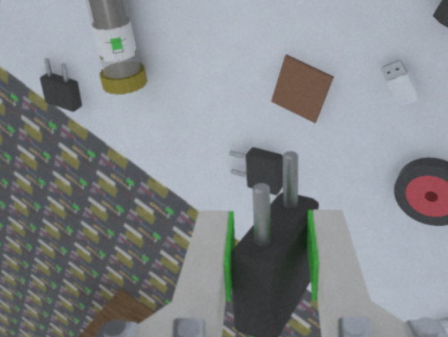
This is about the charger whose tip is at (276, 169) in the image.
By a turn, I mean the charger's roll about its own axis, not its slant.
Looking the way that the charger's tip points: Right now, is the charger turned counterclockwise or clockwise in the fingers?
counterclockwise
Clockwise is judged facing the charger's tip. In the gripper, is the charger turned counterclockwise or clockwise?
clockwise
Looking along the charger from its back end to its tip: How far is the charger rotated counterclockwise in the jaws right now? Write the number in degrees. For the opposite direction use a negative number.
25
